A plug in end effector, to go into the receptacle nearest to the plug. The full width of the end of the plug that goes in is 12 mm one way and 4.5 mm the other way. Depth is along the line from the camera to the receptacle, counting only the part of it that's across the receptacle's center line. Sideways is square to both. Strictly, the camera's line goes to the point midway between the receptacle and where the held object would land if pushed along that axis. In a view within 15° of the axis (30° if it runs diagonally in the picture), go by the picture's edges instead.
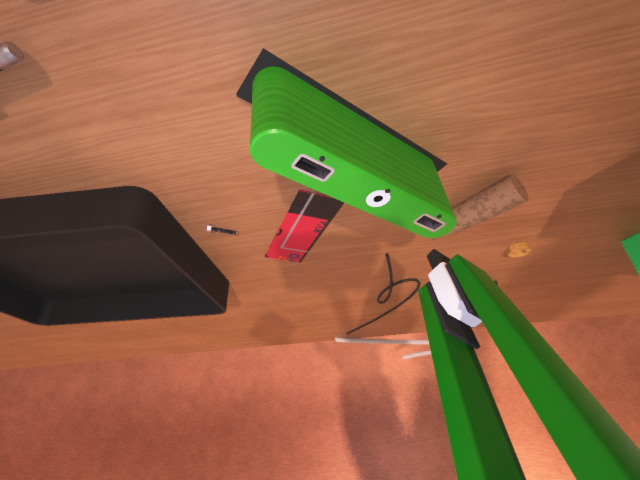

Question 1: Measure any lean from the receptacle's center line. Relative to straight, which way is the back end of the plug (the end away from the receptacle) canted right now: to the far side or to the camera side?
Camera side
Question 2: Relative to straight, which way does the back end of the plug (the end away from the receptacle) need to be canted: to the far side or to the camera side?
Far side
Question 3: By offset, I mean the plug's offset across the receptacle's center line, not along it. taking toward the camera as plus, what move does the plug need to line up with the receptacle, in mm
+3.6 mm
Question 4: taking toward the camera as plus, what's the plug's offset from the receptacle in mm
-3.6 mm
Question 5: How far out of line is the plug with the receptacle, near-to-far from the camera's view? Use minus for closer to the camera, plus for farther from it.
+3.6 mm
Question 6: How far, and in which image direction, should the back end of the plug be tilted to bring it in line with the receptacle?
4° to the left
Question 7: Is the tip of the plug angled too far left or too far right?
Too far left
